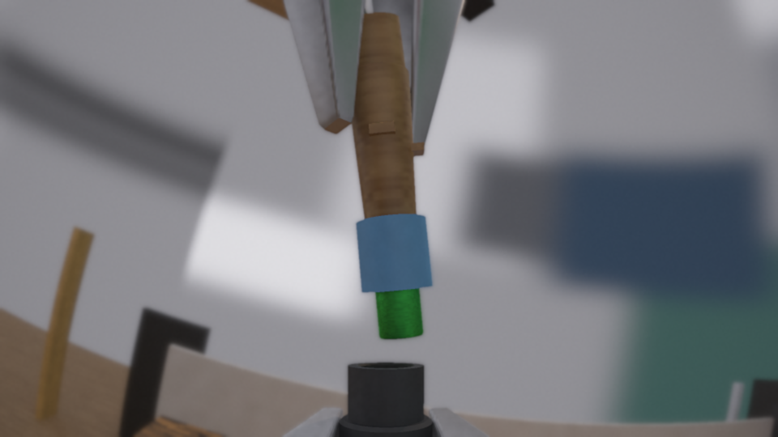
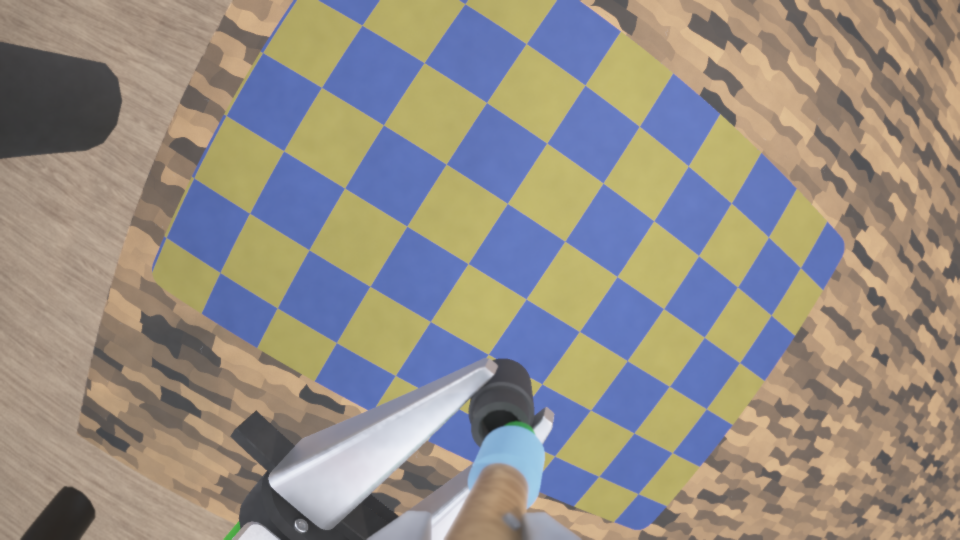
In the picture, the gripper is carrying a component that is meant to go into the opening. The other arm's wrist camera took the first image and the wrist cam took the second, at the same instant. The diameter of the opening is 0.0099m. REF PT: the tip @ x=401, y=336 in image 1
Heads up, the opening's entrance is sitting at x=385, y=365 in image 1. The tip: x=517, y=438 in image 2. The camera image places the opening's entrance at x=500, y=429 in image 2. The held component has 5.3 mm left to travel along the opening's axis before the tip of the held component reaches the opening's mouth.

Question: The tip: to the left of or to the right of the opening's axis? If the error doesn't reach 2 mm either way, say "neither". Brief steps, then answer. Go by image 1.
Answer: Tip at x=401, y=336, opening at x=385, y=365
Gap along the axis ≈ 5.3 mm
Pushed straight in, it lands at x=401, y=363
Its miss has a component of 15.6 px to the right
Scale that way ≈ 5.33 px/mm
Offset = 15.6 / 5.33 = 2.9 mm
Answer: right

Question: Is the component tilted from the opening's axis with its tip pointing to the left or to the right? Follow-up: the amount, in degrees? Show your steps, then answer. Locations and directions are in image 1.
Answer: Tip at x=401, y=336
50 mm back along its center line: x=378, y=93
If it were straight, that would be at x=399, y=101
The difference has a component of 20.7 px to the left
At about 4.62 px/mm, that's 20.7 / 4.62 = 4.5 mm
Its tail end leans asin(4.5 / 50) = 5° that way, so its tip points to the right
Answer: right, 5 degrees

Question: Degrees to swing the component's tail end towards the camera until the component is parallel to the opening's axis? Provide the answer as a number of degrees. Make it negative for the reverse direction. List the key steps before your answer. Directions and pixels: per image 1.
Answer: If it were straight, the component would be seen about 88° from end-on
It's seen about 83° from end-on
Its tail end leans 88 - 83 = 5° nearer to the camera, so its tip points further from the camera
Answer: -5

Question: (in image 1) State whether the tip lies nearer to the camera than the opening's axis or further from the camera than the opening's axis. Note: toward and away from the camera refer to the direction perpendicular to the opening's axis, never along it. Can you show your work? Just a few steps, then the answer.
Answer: Image 1: tip at x=401, y=336, opening at x=385, y=365
Image 2: tip at x=517, y=438, opening at x=500, y=429
Let g be the gap along the axis, d the offset away from image 1's camera, and s the offset to the right in image 1
s ≈ 2.9 mm
In image 1 it looks 5.6 mm out along the axis: 1.0 g + 0.1 d = 5.6
In image 2 it looks 1.9 mm out along the axis: 0.39 g - 0.7 d + 0.6 s = 1.9
Solving: g = 5.3 mm, d = 2.7 mm
Answer: further
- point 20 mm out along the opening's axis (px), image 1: x=386, y=259
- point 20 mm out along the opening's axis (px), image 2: x=498, y=466
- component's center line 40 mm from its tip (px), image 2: x=487, y=535
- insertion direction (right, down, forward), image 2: [0.06, -0.09, 0.99]
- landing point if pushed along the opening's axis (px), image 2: x=517, y=429

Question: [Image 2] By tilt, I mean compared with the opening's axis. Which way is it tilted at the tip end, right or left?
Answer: right

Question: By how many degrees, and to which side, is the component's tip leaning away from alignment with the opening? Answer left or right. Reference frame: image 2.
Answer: 7 degrees, right
